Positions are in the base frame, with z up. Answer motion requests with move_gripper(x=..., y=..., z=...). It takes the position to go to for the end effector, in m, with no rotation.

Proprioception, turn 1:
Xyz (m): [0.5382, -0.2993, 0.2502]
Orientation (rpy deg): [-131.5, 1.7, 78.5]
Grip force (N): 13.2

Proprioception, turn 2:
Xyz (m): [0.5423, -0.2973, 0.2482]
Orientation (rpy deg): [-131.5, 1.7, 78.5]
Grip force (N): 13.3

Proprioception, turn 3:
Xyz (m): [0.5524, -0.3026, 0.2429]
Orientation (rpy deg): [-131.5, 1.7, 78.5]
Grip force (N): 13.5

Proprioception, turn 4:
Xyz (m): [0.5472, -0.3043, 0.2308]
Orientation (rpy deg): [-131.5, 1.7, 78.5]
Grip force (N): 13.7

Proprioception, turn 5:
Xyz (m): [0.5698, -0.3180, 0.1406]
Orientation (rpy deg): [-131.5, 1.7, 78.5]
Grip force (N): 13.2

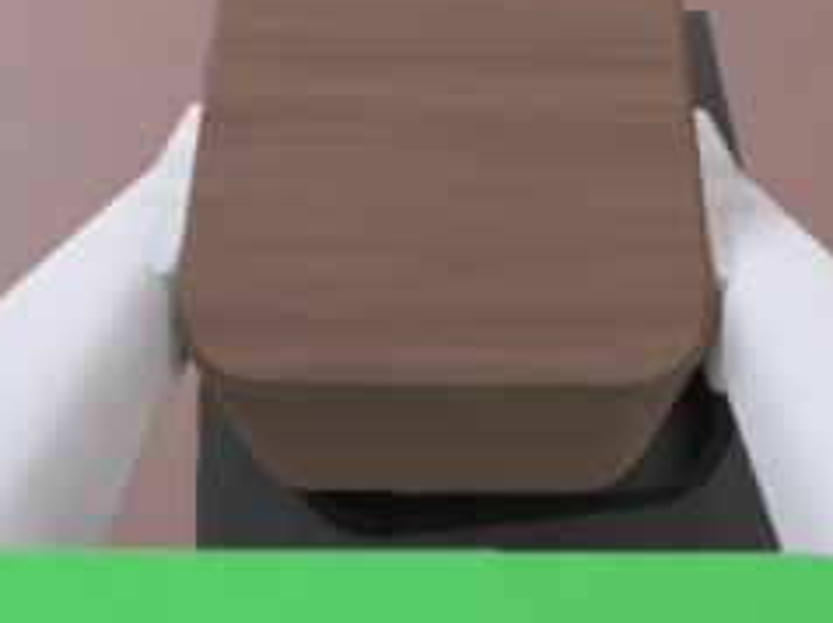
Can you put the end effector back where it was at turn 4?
move_gripper(x=0.5472, y=-0.3043, z=0.2308)
